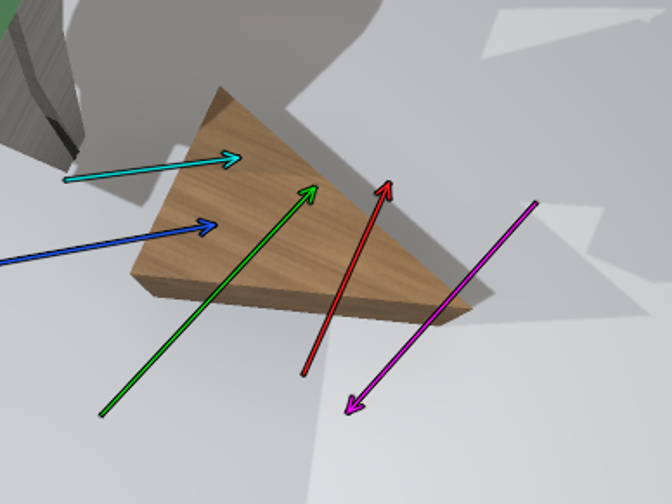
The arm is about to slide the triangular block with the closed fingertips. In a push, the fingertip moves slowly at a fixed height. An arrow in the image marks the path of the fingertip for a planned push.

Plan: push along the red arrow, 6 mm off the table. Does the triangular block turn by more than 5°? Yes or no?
Yes
